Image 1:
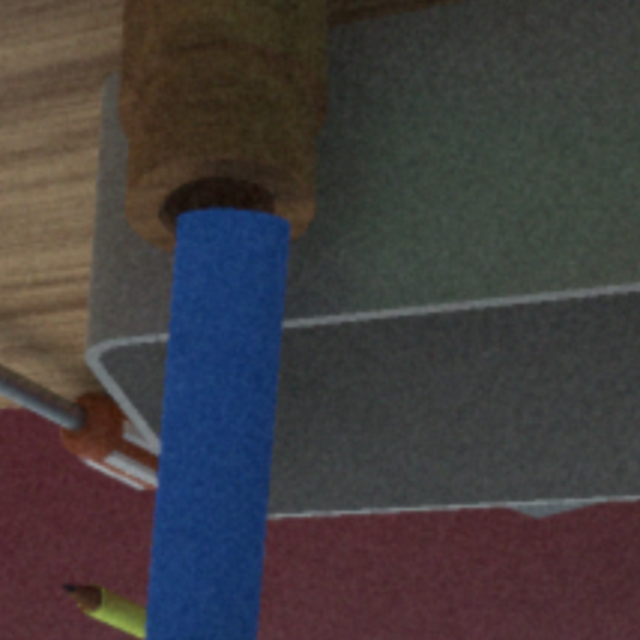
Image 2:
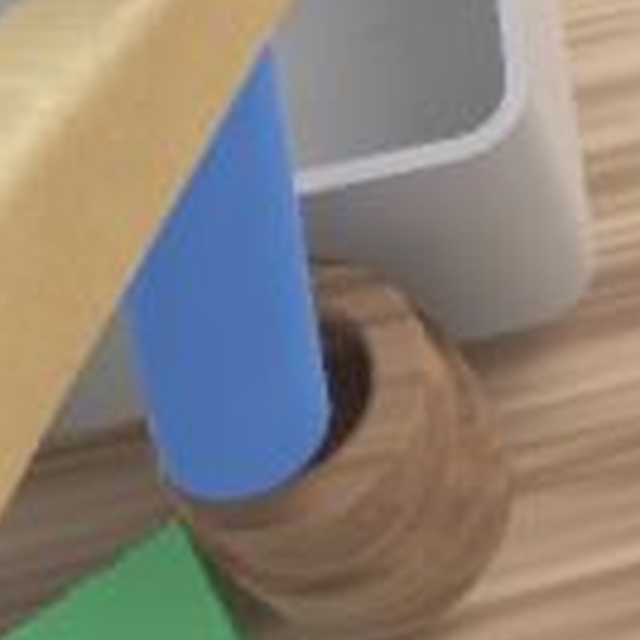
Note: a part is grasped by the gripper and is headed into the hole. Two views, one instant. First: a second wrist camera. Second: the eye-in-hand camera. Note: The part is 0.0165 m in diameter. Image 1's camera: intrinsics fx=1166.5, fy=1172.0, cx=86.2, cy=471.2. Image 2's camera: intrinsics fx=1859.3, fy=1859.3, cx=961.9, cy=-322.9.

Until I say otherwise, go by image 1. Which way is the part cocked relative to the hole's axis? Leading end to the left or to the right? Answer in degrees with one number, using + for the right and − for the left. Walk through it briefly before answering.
Leading end at (233, 222)
50 mm back along its center line: (206, 563)
If it were straight, that would be at (228, 551)
The difference has a component of 21.5 px to the left
At about 7.21 px/mm, that's 21.5 / 7.21 = 3.0 mm
Its back end leans asin(3.0 / 50) = 3° that way, so its leading end points to the right
So: 3

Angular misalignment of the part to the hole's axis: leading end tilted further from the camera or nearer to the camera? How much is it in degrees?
20° nearer

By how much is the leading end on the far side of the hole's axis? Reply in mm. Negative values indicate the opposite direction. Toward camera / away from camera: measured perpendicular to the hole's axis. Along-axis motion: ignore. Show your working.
Image 1: leading end at (233, 222), hole at (219, 213)
Image 2: leading end at (244, 426), hole at (287, 390)
Let g be the gap along the axis, d the offset away from image 1's camera, and s the offset to the right in image 1
s ≈ 2.1 mm
In image 1 it looks 1.3 mm out along the axis: 0.84 g + 0.54 d = 1.3
In image 2 it looks -5.0 mm across the axis (right is positive): 0.75 d - 0.67 s = -5.0
Solving: g = 4.6 mm, d = -4.8 mm
So: -4.8

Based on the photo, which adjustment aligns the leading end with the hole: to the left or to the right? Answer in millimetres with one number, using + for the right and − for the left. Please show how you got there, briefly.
Leading end at (233, 222), hole at (219, 213)
Gap along the axis ≈ 4.6 mm
Pushed straight in, it lands at (234, 195)
Its miss has a component of 14.3 px to the right
Scale that way ≈ 6.71 px/mm
Offset = 14.3 / 6.71 = 2.1 mm
So: -2.1
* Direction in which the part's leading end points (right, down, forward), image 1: [0.08, -1.00, -0.01]
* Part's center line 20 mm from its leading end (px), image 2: (219, 297)
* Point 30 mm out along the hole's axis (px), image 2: (203, 296)
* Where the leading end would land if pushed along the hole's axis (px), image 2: (257, 438)
